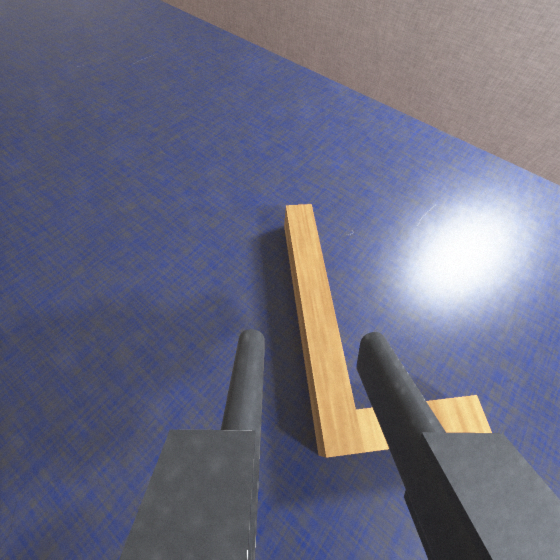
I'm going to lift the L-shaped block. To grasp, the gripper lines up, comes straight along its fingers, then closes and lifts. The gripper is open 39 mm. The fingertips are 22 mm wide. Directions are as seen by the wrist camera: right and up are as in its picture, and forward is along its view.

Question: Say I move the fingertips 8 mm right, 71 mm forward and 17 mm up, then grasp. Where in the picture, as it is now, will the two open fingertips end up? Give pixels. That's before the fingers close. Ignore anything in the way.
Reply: (282, 298) and (341, 299)

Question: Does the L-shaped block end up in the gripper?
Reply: Yes
